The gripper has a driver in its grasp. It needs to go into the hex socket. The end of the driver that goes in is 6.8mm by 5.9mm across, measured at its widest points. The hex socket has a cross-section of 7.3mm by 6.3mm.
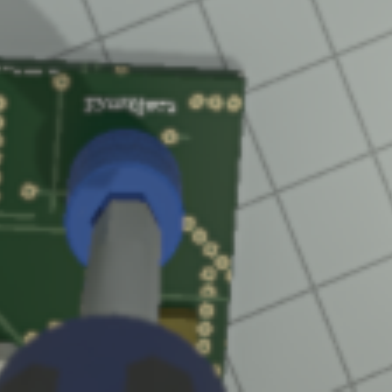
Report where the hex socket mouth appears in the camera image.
[124, 222]
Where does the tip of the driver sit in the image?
[126, 229]
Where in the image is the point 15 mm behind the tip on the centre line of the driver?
[120, 300]
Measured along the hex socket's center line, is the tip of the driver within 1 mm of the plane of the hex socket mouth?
no
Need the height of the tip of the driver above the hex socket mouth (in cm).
0.8
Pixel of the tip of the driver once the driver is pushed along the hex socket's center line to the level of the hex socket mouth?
[126, 195]
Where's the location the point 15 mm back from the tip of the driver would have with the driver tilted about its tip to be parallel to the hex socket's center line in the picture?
[126, 305]
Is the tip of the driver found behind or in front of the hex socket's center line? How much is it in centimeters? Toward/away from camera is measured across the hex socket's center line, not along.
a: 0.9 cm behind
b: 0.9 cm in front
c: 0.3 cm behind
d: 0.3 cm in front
d
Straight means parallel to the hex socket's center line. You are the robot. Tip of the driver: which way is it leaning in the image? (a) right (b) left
a
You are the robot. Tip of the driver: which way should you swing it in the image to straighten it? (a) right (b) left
b
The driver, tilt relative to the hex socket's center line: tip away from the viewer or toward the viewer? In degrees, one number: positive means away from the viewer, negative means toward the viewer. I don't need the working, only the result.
+1.8
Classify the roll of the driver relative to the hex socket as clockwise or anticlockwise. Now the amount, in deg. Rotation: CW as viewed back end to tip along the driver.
0.0°
